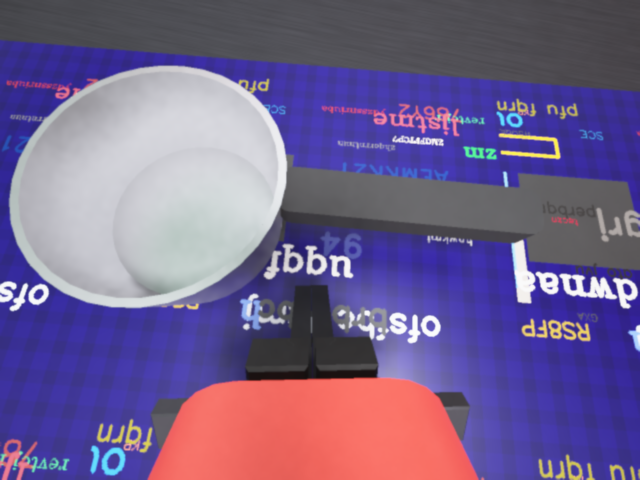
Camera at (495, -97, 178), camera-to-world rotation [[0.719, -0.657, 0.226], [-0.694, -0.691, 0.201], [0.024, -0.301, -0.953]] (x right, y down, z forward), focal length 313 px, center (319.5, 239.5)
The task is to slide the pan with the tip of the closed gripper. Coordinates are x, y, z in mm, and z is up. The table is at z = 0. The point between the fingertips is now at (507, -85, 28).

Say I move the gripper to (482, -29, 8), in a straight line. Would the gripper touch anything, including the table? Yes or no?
Yes

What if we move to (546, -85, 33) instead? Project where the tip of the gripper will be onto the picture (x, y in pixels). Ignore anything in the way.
(370, 244)

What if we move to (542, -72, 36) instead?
(346, 229)

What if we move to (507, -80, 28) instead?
(304, 294)
